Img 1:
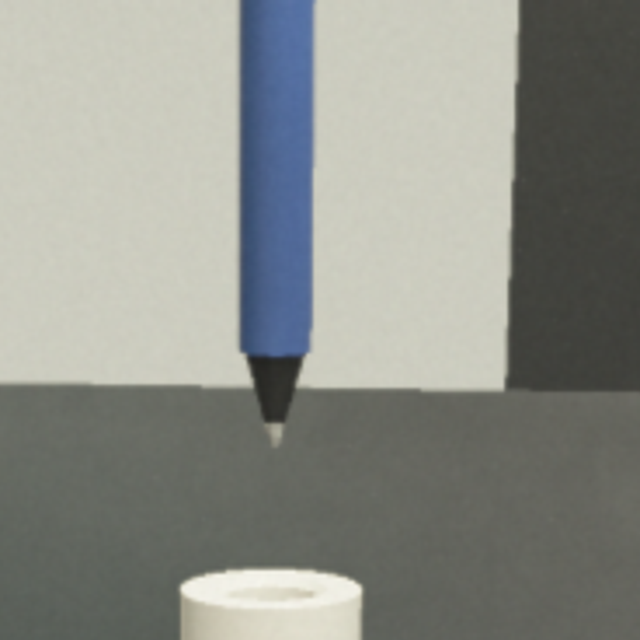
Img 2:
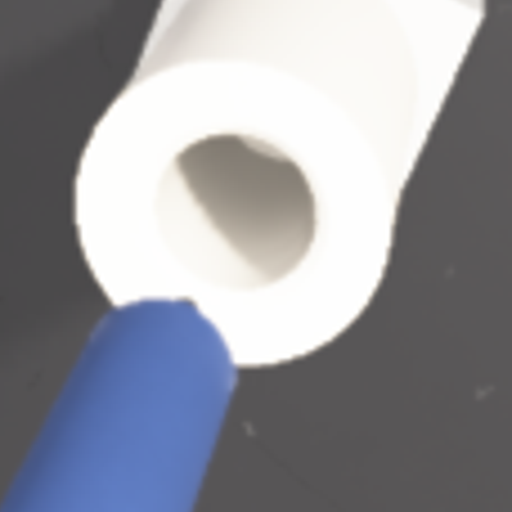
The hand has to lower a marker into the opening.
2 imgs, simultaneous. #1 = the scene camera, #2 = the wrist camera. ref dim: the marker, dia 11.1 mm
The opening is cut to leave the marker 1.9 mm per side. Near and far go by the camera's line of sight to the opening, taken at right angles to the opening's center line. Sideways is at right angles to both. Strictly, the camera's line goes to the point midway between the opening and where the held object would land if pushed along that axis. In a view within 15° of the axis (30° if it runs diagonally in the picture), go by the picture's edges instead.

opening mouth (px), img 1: [271, 588]
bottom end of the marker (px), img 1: [274, 444]
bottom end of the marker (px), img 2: [189, 300]
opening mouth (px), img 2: [233, 218]
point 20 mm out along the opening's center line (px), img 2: [200, 296]
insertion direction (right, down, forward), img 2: [0.01, -0.49, 0.87]
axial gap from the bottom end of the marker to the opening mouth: 21.9 mm
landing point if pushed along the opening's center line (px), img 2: [226, 214]
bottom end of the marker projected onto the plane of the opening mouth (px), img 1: [273, 588]
